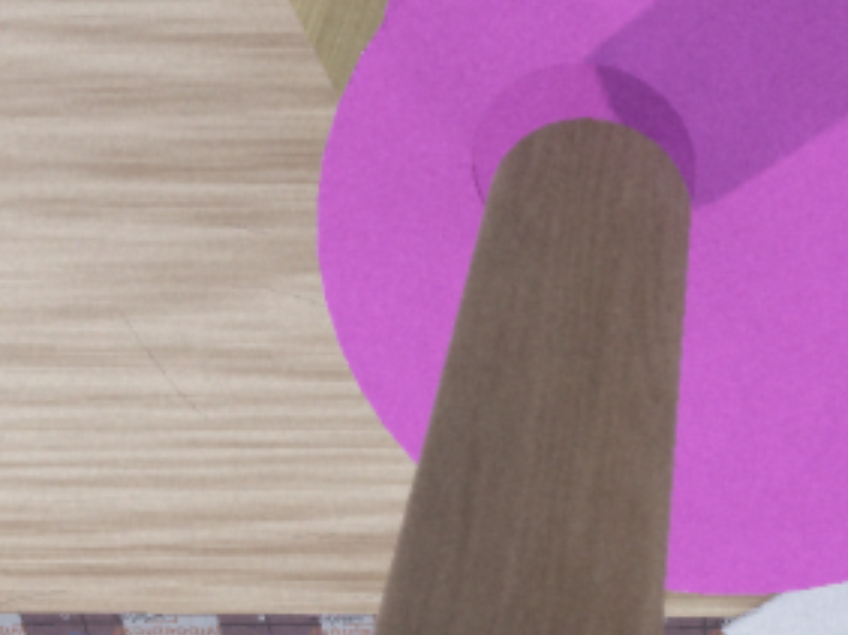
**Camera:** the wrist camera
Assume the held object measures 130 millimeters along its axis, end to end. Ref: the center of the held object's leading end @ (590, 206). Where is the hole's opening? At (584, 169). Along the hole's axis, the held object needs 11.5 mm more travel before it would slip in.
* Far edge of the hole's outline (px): (568, 266)
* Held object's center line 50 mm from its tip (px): (559, 400)
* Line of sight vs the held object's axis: 28°
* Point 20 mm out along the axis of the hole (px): (572, 235)
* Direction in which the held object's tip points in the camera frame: [0.04, -0.63, 0.78]
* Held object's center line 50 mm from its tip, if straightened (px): (558, 401)
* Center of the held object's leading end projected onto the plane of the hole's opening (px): (596, 169)

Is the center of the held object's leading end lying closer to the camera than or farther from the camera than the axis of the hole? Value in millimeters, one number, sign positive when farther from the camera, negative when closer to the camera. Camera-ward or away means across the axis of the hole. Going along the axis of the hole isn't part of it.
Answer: -0.4

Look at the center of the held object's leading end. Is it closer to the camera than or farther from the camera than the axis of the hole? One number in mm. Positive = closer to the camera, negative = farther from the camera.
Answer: 0.4

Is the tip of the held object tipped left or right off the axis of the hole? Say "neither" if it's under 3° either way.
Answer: neither
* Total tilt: 0°
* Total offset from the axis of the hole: 1.9 mm
